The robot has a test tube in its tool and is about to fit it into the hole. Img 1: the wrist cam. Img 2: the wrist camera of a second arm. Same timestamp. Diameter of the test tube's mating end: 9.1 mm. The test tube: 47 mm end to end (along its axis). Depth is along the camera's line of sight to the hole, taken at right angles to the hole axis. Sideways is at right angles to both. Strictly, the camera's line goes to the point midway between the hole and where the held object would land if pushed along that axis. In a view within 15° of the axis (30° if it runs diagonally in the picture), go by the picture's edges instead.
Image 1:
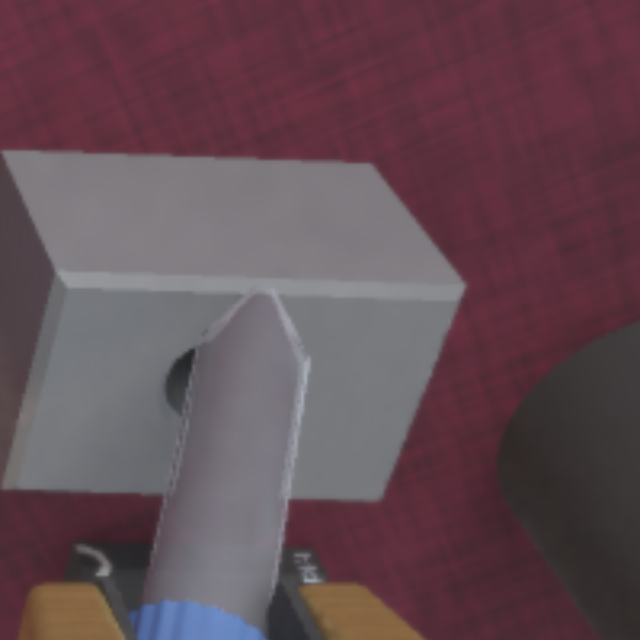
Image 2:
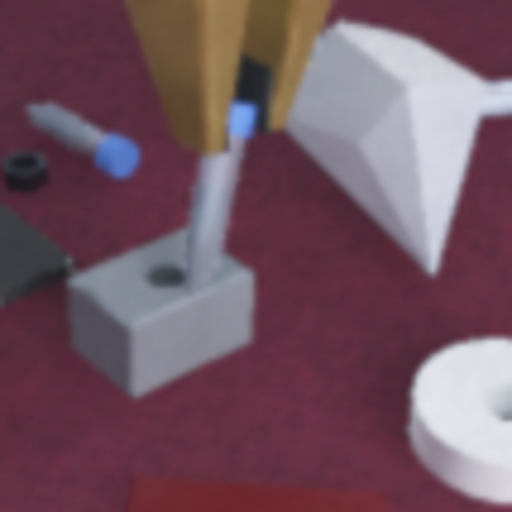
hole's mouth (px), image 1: [223, 387]
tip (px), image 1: [263, 294]
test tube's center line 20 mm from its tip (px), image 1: [233, 457]
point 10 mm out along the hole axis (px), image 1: [262, 459]
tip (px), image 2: [192, 293]
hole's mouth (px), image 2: [166, 273]
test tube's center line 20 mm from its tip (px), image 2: [209, 212]
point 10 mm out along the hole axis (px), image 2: [165, 239]
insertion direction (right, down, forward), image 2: [0.03, 0.73, 0.68]
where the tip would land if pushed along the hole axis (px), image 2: [192, 295]
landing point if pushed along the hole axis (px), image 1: [260, 290]

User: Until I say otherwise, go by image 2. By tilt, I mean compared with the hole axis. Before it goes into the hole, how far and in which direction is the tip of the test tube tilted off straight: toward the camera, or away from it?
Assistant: 24° toward the camera

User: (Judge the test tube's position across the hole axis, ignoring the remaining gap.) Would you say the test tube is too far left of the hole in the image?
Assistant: No

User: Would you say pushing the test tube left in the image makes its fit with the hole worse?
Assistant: No

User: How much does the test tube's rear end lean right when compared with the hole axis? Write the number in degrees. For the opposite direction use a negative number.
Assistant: 12

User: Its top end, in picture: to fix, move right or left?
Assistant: left

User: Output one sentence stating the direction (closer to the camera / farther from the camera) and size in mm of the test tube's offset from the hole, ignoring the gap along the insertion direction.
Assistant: The test tube is 9.2 mm closer to the camera.

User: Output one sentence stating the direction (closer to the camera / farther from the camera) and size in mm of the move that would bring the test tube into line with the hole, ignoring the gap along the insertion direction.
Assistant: Move it 9.2 mm farther from the camera.
